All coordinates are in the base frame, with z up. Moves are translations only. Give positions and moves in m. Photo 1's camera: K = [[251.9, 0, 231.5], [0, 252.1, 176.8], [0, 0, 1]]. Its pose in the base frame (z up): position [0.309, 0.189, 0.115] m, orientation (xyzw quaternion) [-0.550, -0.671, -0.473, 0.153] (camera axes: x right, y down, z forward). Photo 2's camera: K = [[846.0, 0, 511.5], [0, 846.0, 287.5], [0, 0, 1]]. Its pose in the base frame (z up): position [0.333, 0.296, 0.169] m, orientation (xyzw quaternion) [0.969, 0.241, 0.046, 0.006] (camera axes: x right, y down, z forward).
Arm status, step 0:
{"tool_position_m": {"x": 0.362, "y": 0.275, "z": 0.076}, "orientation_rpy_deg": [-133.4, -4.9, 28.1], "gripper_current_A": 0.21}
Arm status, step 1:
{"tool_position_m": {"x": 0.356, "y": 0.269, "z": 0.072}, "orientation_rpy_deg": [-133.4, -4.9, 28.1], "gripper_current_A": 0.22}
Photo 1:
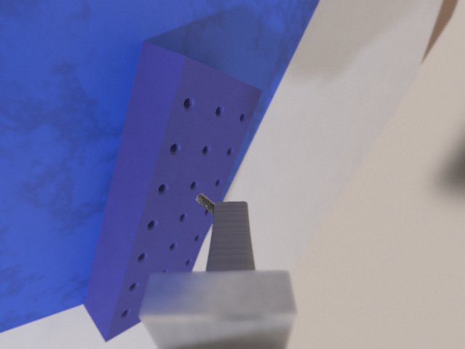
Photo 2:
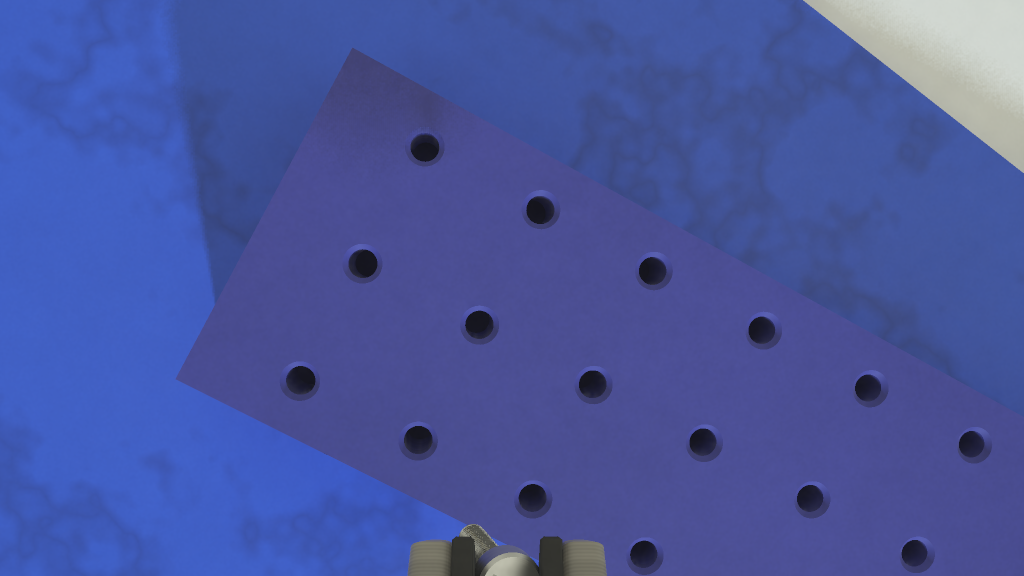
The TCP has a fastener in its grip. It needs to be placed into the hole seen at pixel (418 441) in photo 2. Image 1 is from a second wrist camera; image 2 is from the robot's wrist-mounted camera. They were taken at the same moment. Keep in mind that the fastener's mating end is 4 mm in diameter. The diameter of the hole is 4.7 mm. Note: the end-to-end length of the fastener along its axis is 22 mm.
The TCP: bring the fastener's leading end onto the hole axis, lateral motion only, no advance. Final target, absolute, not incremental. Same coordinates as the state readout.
{"x": 0.345, "y": 0.272, "z": 0.072}
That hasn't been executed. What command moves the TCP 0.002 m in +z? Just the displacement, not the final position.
{"x": 0.000, "y": 0.000, "z": 0.002}
